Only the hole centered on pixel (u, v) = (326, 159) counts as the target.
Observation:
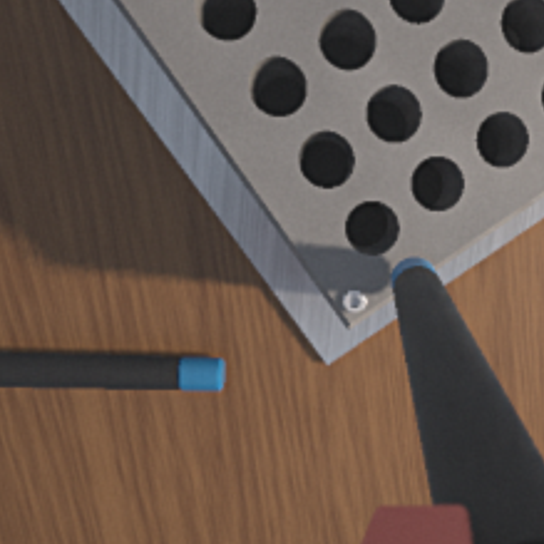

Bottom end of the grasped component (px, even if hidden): [413, 279]
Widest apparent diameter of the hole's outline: 59 px
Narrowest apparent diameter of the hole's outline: 56 px
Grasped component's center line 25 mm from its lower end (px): [422, 302]
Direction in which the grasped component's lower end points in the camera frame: [-0.08, -0.27, 0.96]
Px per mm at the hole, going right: 4.4
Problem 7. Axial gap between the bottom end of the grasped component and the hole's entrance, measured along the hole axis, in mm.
Hard to tell when looking along the axis: roughly 3 to 20 mm. A look from the side would help.
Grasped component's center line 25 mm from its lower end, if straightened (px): [431, 295]
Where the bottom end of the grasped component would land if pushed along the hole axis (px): [410, 276]
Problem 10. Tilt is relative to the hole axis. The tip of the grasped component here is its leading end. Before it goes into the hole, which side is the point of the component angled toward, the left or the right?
It's angled toward the right.
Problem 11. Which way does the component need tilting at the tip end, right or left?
Left
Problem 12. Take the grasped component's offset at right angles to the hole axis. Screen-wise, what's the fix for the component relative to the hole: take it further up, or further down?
Take it further up on the screen.
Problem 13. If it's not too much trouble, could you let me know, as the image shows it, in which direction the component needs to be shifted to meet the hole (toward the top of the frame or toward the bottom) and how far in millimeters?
Toward the top of the frame, 27.4 mm
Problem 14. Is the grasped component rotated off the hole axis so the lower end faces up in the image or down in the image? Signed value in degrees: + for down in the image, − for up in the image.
-4
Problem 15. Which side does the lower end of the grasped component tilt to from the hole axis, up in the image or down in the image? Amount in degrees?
4° up
